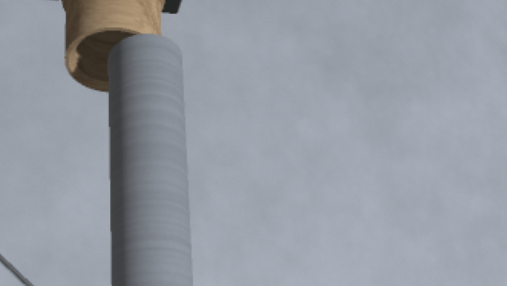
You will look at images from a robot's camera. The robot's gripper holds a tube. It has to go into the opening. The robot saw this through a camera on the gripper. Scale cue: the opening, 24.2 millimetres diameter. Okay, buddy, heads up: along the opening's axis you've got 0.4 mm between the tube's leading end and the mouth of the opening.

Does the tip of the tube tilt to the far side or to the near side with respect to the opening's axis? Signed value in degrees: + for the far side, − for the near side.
-0.7
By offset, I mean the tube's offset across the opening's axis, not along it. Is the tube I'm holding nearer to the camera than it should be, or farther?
It's nearer than it should be.
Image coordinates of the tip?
(145, 59)
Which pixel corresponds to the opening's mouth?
(113, 62)
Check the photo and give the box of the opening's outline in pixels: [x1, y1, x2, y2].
[74, 34, 151, 86]
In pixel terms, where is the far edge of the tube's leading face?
(144, 82)
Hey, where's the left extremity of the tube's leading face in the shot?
(108, 60)
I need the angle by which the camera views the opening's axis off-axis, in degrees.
52.0
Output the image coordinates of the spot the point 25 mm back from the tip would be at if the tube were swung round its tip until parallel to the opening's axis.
(146, 131)
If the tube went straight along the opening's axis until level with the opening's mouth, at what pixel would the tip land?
(145, 58)
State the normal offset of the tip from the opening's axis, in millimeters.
9.9
